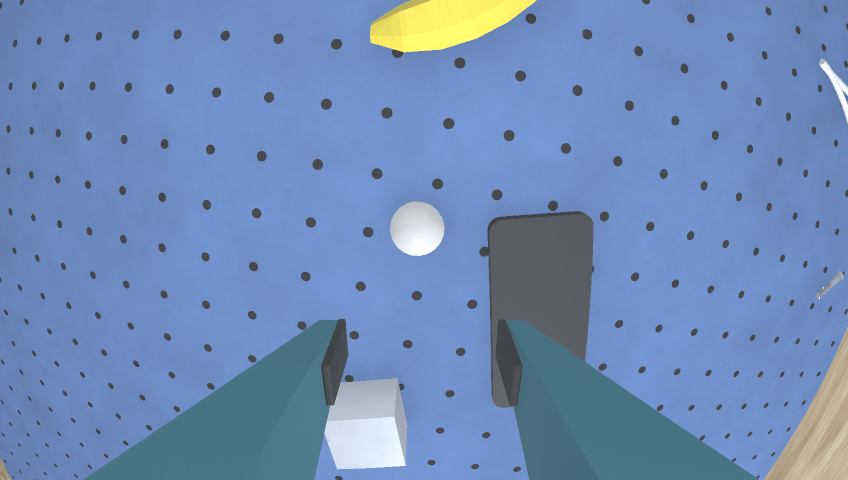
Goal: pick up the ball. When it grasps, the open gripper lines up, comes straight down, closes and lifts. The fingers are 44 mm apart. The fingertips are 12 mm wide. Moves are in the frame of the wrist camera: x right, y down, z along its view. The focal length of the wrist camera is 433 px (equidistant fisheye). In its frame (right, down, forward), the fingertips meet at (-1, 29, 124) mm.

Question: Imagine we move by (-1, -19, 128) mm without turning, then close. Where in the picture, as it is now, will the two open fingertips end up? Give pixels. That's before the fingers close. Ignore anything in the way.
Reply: (384, 255) and (459, 255)

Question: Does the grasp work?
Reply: No
